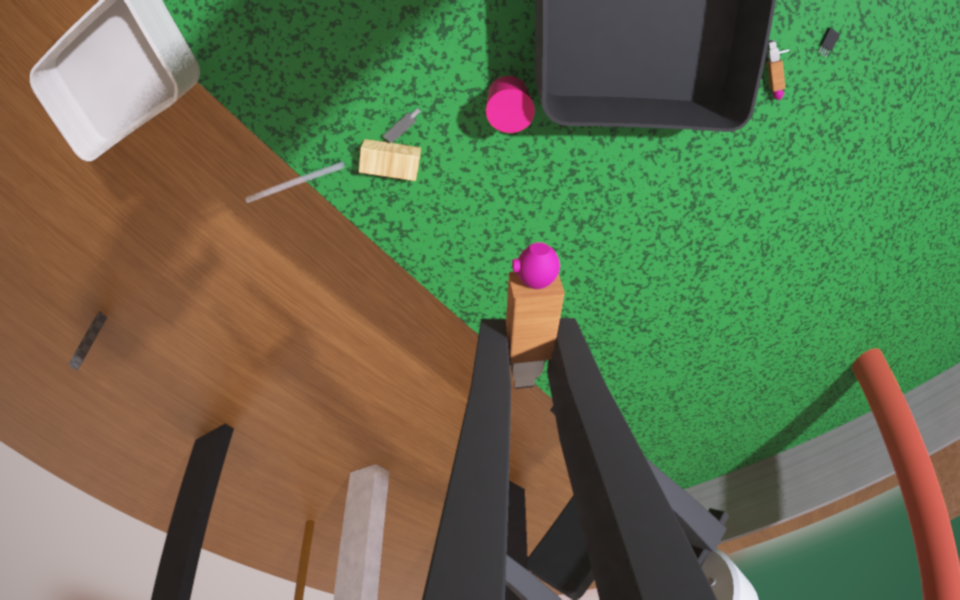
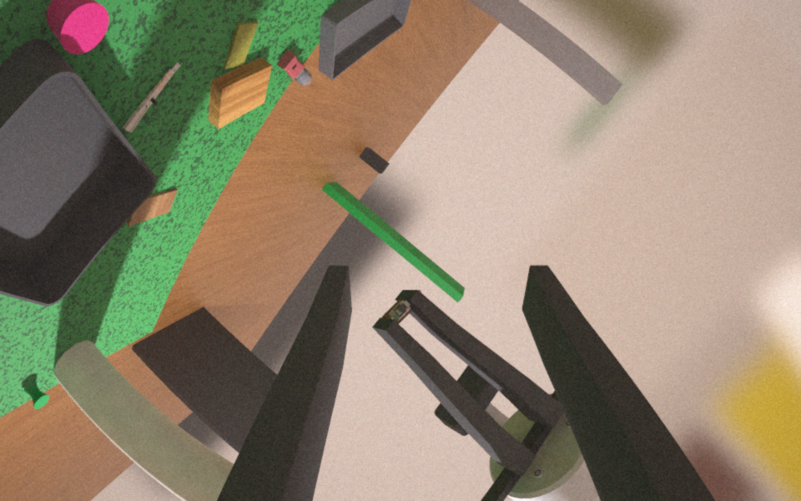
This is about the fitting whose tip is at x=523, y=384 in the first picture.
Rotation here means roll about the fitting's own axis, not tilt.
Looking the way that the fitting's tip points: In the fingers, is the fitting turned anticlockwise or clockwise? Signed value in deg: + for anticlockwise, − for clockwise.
7

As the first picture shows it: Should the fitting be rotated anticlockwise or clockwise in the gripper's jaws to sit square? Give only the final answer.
clockwise

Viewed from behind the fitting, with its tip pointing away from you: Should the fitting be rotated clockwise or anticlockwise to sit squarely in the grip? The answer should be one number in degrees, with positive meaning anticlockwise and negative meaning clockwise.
-7

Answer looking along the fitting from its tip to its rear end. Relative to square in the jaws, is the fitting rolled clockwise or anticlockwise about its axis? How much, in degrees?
7° clockwise
